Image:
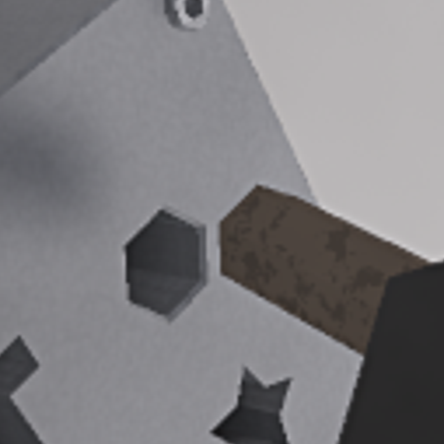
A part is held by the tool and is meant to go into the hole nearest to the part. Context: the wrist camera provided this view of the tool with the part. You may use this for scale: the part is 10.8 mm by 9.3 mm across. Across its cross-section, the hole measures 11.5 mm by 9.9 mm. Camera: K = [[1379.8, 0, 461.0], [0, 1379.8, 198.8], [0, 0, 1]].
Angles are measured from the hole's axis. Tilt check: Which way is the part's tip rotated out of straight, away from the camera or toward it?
The tip is rotated 5.6° away from the camera.

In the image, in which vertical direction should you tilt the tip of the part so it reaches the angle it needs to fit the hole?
Down

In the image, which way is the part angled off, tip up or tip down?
Tip up

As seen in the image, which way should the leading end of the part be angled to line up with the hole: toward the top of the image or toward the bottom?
bottom

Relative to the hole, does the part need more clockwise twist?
Yes.

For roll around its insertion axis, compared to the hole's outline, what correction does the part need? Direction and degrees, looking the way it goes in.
Clockwise 8.8°

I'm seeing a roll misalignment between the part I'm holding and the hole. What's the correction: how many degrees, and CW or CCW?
8.8° CW

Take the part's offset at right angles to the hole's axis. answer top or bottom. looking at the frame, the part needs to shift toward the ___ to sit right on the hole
bottom

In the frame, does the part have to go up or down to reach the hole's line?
It has to go down in the frame.

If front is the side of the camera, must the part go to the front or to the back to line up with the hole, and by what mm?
To the back, 0.9 mm.

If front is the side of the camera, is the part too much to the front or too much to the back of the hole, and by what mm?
Too much to the front, 0.9 mm.

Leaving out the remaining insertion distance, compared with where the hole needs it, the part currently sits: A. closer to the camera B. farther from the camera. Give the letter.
A
